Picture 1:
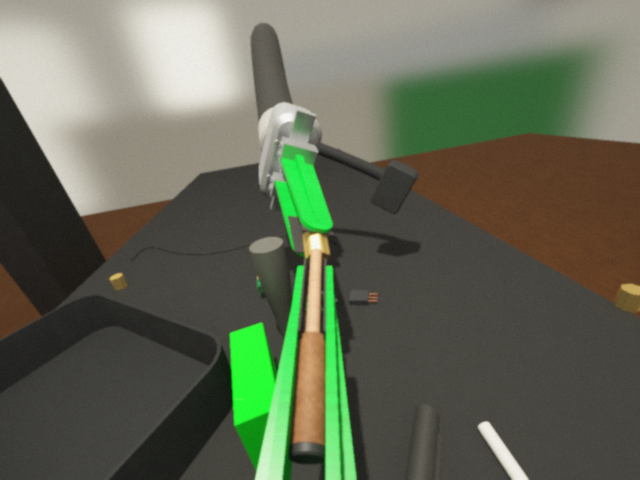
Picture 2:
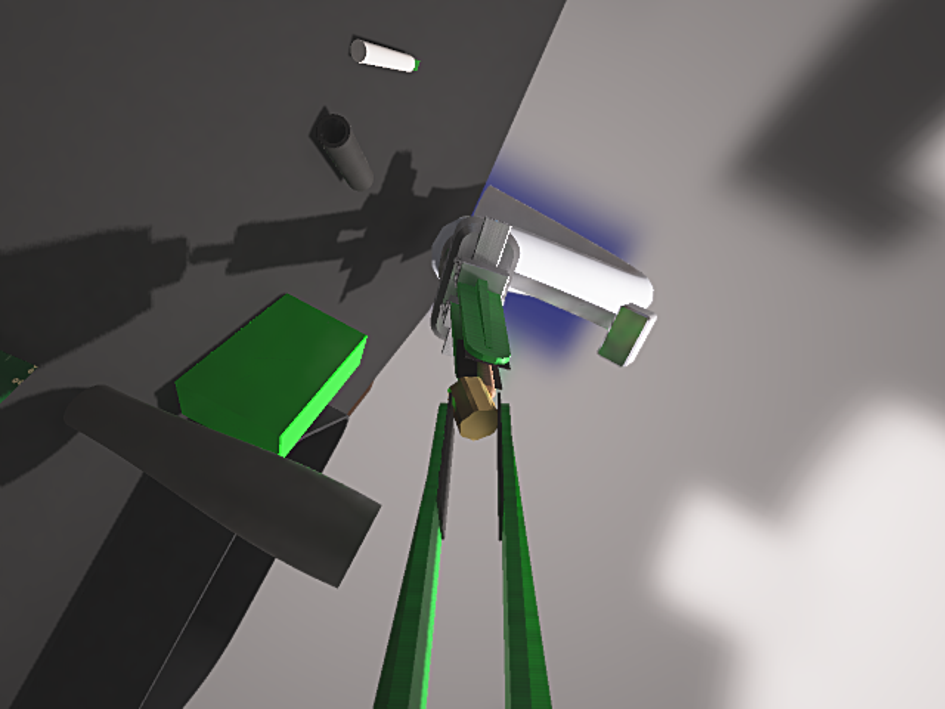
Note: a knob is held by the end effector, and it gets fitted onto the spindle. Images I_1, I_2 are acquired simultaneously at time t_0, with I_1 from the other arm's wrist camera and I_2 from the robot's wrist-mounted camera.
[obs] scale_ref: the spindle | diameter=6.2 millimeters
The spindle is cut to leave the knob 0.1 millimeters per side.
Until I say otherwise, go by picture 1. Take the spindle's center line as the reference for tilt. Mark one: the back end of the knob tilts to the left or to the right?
left
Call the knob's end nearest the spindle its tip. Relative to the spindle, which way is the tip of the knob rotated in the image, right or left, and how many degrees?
Right, 9 degrees
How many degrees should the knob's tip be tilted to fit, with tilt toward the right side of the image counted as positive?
-9°
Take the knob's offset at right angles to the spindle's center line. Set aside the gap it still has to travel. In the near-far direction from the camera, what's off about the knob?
It's too far from the camera.
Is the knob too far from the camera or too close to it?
Too far from the camera, by 9 mm.
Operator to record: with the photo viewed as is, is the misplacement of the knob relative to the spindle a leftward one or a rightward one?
Rightward
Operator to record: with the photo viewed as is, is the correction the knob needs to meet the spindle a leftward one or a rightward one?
Leftward
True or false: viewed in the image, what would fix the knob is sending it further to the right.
False
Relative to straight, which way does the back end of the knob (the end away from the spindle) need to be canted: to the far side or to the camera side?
Far side
